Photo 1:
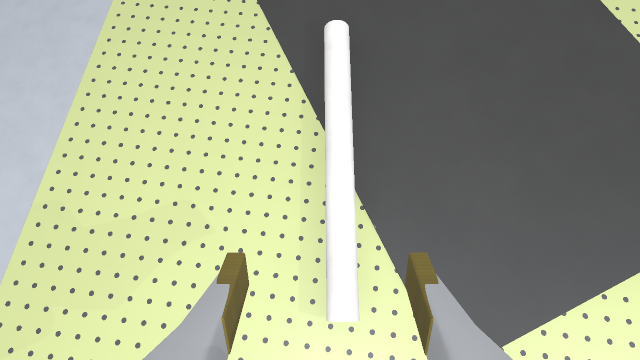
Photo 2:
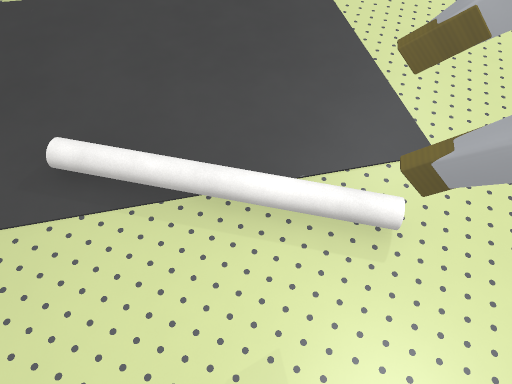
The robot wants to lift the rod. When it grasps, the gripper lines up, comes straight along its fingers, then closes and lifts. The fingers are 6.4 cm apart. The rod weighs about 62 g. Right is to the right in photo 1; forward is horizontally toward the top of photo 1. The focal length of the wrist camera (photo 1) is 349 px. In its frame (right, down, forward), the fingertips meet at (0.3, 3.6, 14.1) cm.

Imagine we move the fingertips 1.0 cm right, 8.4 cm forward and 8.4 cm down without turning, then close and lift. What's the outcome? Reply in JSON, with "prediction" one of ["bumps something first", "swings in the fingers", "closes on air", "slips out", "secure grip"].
{"prediction": "secure grip"}
